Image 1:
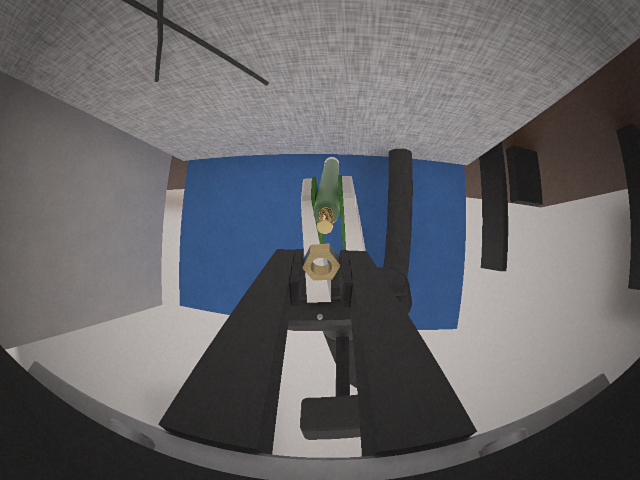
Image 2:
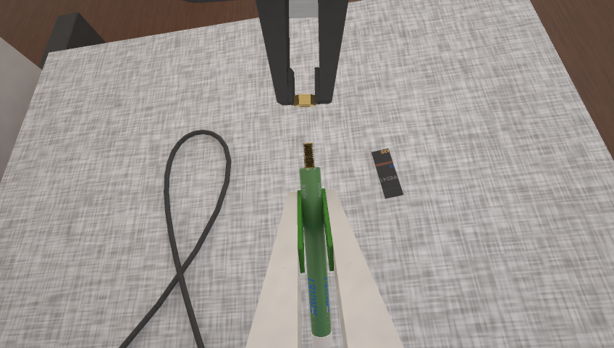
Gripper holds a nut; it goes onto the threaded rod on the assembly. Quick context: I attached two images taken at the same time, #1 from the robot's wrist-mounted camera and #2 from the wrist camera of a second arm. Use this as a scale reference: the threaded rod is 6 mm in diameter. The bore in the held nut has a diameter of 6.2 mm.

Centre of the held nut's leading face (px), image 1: (321, 257)
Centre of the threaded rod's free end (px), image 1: (324, 227)
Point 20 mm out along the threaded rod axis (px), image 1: (321, 257)
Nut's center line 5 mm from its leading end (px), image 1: (321, 266)
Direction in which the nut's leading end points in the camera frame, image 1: [0.02, -0.48, 0.88]
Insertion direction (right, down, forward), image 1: [0.07, -0.49, 0.87]
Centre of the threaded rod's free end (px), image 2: (307, 142)
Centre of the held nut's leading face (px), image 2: (304, 106)
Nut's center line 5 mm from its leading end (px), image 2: (304, 95)
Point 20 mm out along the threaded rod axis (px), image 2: (304, 102)
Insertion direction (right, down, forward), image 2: [0.07, 0.99, 0.11]
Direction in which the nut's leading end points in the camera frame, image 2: [0.02, 1.00, 0.10]
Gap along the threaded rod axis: 18 mm
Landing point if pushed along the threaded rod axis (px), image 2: (307, 143)
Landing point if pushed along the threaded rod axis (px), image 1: (324, 230)

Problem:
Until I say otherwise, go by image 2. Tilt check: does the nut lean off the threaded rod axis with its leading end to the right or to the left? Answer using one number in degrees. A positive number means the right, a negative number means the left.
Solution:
-3

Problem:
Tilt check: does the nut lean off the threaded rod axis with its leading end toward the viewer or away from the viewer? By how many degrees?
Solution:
Toward, 1°

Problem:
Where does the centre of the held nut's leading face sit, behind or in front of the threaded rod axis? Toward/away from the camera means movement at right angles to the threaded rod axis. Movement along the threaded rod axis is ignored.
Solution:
In front

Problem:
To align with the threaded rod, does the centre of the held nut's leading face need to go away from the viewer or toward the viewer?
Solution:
Away

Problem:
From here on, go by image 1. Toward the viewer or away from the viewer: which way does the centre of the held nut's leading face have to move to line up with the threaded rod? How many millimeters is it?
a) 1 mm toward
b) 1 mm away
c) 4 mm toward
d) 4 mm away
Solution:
a
